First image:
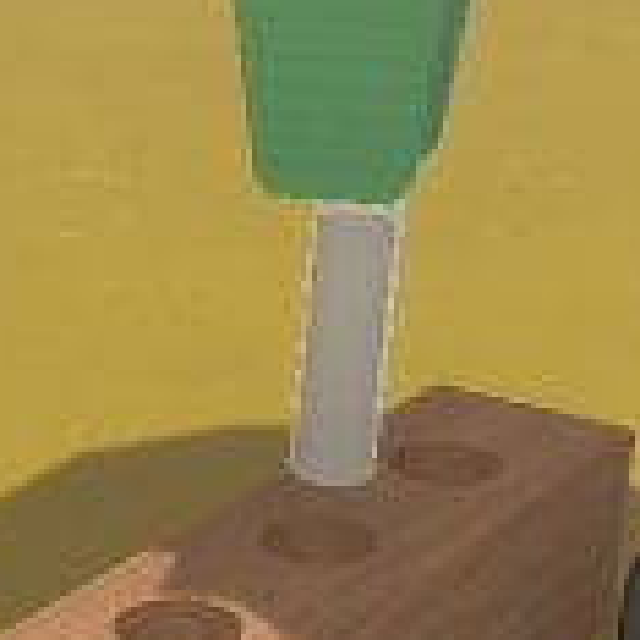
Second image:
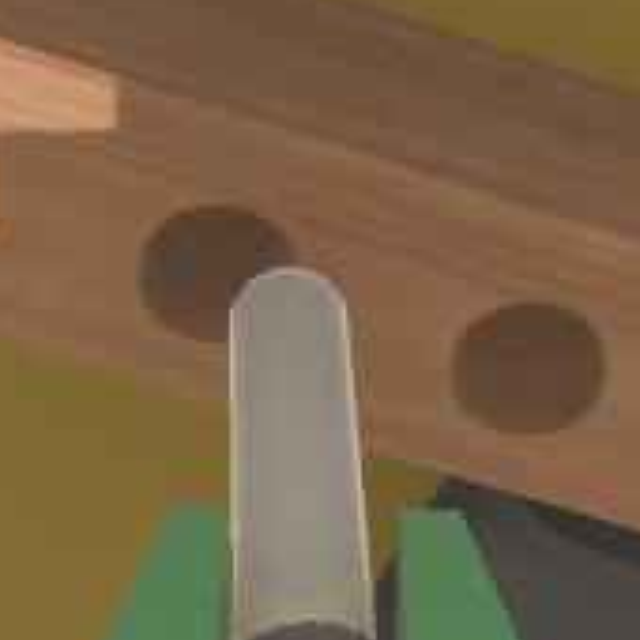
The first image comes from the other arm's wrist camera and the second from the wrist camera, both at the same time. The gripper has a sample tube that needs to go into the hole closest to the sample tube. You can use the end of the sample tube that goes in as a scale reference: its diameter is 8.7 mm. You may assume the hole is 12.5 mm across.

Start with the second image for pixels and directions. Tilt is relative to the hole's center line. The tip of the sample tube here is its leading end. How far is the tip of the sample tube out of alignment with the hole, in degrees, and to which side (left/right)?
3 degrees, left
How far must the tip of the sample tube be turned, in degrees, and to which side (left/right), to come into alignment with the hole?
3 degrees, right
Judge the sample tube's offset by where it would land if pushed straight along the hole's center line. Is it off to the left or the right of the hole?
right
